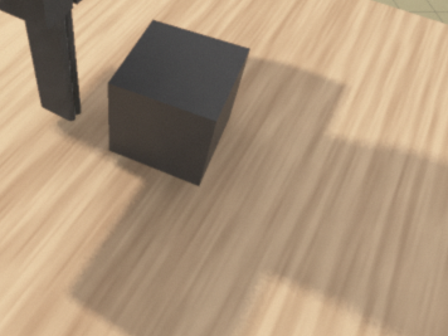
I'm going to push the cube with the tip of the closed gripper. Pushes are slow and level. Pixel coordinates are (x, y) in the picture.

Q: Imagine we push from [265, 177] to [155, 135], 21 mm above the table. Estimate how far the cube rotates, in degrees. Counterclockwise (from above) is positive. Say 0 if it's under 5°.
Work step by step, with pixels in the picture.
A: In the picture, it goes mostly left.
The center of mass is at [175, 102].
The push's line passes below the center of mass.
Pushing left, below the center of mass, turns it clockwise.
Answer: -43
